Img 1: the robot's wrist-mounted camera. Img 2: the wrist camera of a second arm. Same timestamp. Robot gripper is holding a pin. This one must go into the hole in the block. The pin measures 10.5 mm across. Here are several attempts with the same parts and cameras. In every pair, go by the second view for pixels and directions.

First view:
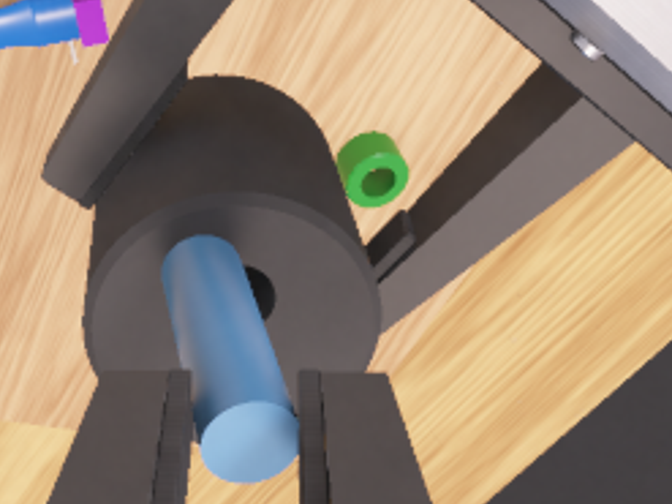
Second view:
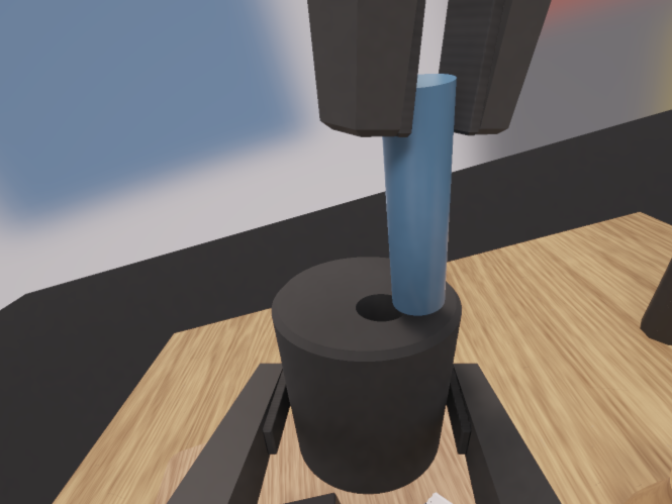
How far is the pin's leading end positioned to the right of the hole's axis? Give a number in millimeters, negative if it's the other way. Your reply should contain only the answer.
7.6
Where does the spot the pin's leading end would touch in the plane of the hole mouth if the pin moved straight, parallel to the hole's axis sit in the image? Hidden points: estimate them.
[417, 312]

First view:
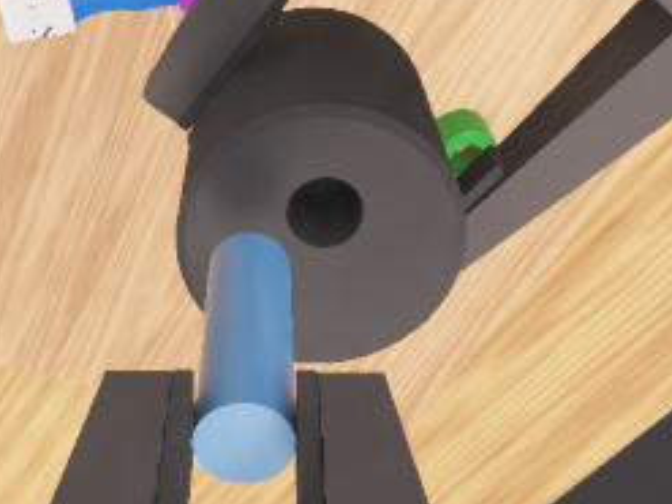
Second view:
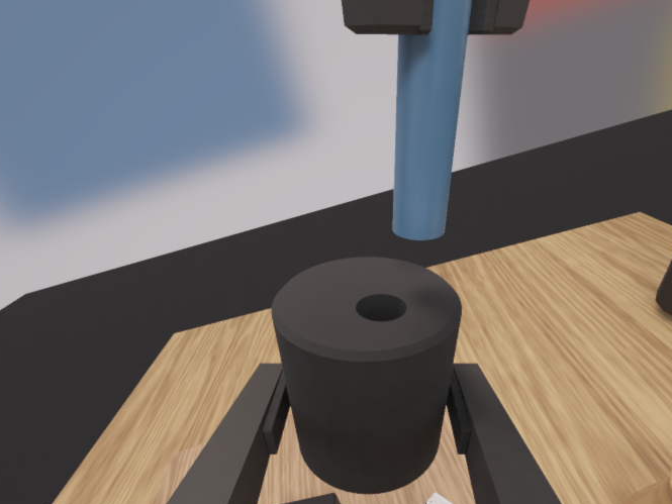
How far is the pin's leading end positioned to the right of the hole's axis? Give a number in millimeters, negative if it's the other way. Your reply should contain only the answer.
7.0
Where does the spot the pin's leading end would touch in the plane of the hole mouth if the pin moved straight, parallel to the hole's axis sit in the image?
[414, 290]

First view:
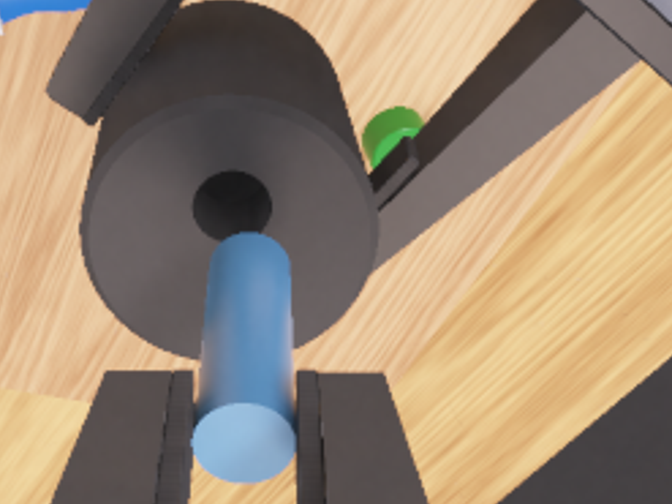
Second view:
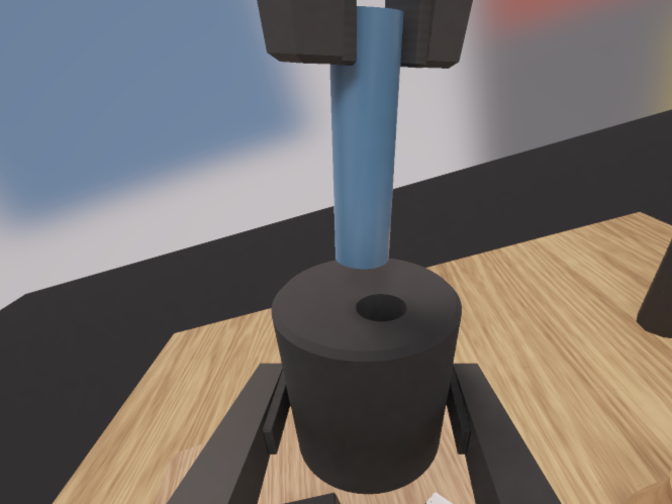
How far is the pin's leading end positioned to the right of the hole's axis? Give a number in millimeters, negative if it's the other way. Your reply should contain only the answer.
-3.8
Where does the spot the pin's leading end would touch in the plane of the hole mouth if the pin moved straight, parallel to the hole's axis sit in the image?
[363, 302]

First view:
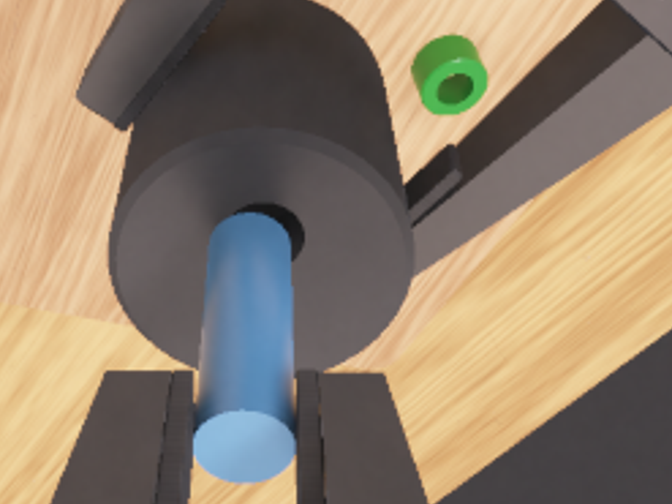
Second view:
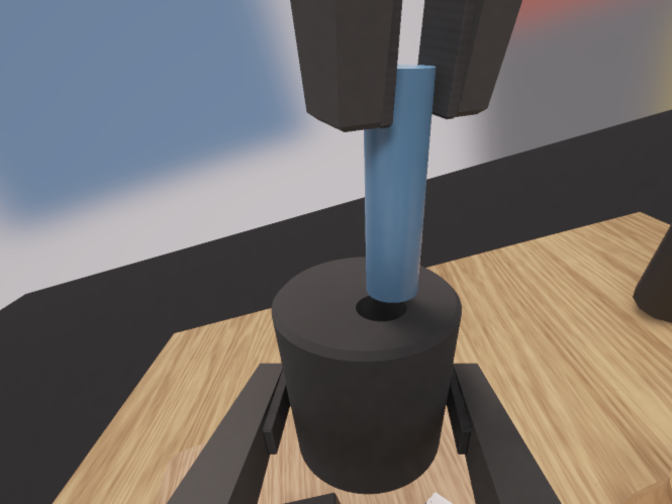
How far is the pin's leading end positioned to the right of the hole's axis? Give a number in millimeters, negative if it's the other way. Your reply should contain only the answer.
2.2
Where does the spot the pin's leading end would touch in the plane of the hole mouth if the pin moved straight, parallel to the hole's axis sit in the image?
[391, 307]

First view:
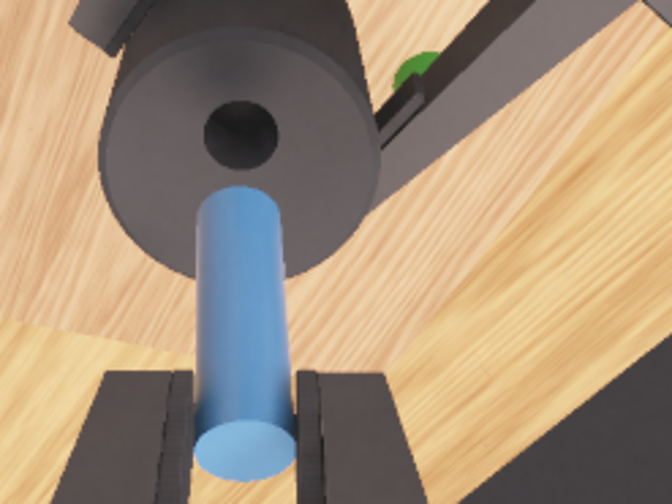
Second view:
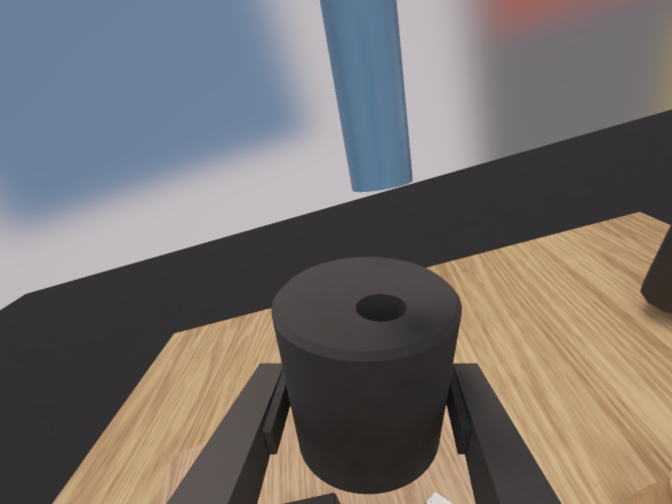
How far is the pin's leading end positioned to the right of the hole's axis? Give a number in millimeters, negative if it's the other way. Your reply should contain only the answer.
0.0
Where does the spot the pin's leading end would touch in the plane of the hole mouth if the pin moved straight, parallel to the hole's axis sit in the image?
[381, 307]

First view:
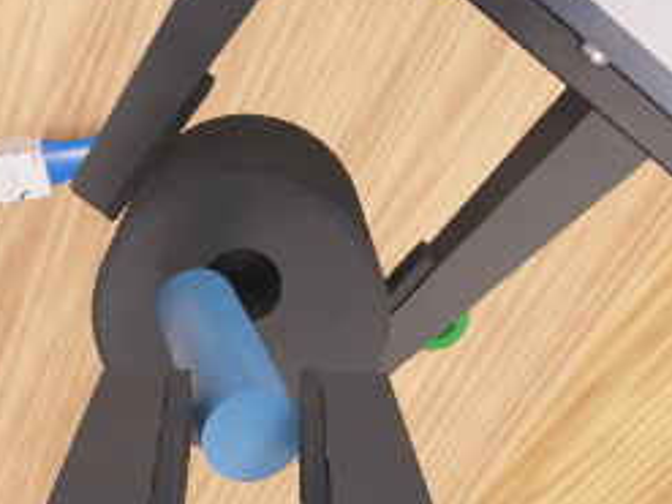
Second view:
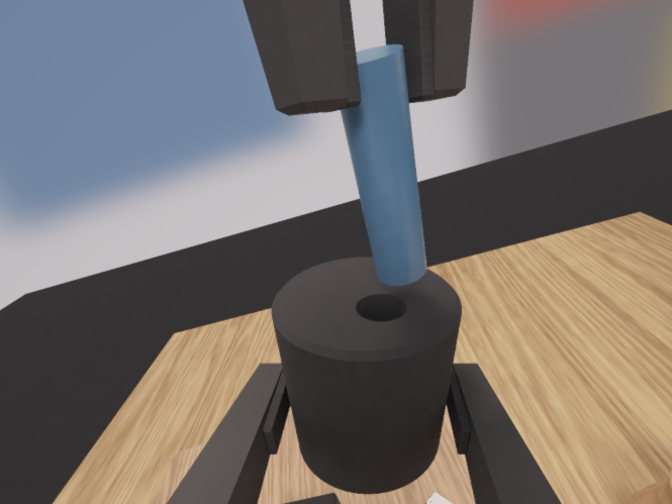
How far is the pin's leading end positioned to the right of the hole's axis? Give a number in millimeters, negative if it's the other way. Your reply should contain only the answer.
4.0
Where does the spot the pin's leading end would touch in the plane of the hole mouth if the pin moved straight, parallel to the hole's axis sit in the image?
[400, 297]
